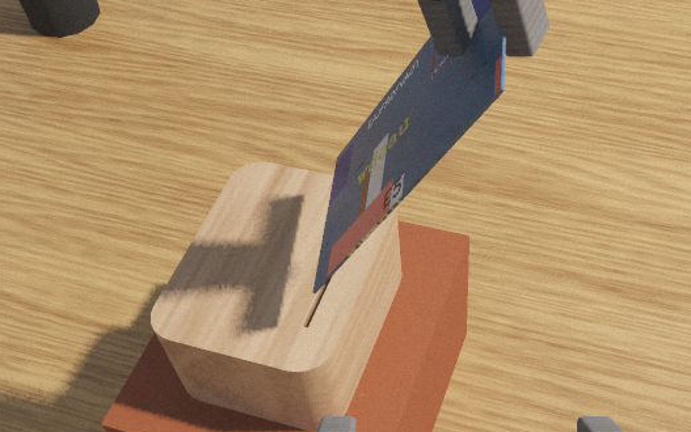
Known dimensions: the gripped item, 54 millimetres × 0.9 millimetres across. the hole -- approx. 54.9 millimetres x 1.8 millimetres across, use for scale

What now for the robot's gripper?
Tilt the gripped item's tail end 33.6 degrees to the left and 10.5 degrees further from the camera, pivoting on its tip. Roll it 13.3 degrees clockwise, as seen from its tail end. Move the gripped item 1 mm to the right and 1 mm nearer to the camera. Then push it straight in.

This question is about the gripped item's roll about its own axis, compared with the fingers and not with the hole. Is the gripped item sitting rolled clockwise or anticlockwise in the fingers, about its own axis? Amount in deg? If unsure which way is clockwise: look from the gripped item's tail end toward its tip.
anticlockwise, 34.8 degrees

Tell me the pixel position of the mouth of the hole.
(336, 258)

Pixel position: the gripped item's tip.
(326, 222)

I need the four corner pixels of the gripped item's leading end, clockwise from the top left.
(336, 160), (338, 162), (315, 290), (312, 289)

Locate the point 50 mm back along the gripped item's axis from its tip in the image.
(417, 113)

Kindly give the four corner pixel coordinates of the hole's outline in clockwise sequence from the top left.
(362, 197), (367, 199), (308, 325), (302, 324)

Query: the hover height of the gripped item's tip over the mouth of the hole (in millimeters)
16 mm

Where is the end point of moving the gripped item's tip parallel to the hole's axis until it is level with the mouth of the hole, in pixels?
(333, 257)

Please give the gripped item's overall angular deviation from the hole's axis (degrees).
35.0 degrees
